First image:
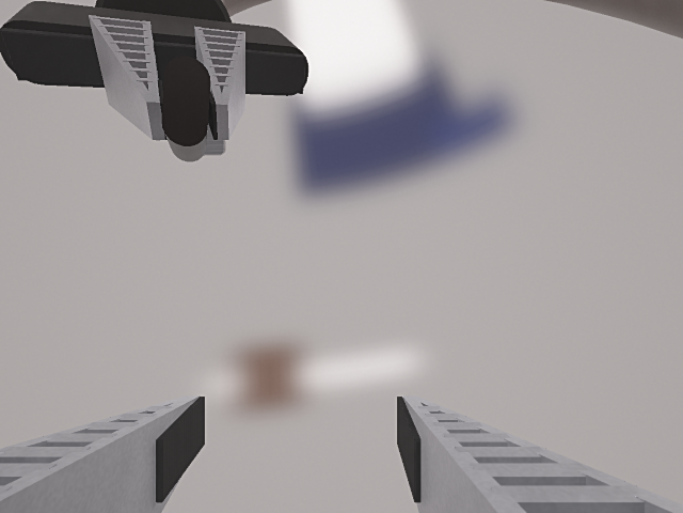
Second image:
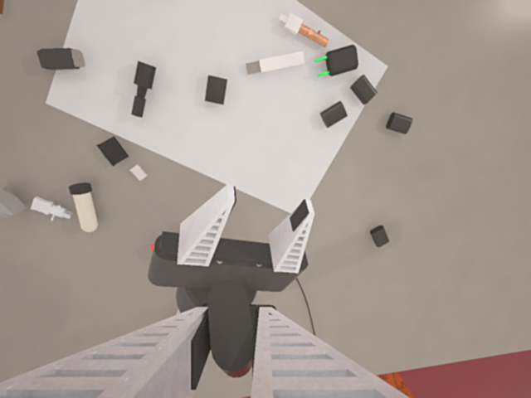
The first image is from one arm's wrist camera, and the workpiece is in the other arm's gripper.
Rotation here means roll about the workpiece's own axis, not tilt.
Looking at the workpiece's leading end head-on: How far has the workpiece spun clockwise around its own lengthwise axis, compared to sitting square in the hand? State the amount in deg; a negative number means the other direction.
11

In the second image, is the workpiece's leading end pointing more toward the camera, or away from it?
Away

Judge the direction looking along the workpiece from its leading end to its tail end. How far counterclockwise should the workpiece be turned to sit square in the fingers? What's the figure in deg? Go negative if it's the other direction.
11

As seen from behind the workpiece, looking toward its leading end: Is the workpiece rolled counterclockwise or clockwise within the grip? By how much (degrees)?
Counterclockwise, 11°
